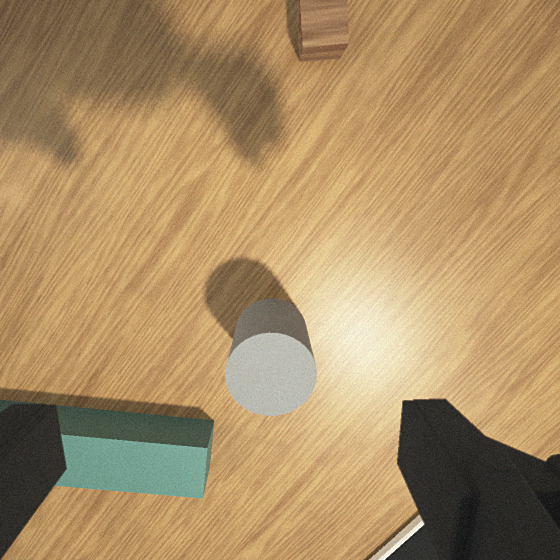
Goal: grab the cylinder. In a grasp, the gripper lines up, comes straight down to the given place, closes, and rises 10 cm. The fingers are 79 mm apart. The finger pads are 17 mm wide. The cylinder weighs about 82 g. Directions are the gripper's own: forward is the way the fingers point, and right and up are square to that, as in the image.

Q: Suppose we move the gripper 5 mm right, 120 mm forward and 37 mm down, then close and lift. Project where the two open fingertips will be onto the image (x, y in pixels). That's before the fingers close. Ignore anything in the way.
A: [196, 354] and [333, 352]

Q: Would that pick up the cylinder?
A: Yes

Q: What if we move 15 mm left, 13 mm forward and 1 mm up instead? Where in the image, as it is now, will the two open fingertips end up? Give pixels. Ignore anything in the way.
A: [29, 402] and [326, 398]

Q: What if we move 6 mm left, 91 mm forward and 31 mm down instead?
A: [161, 370] and [321, 368]

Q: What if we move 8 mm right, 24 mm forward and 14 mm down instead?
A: [139, 422] and [395, 419]

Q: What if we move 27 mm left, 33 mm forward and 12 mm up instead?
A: [24, 334] and [280, 332]
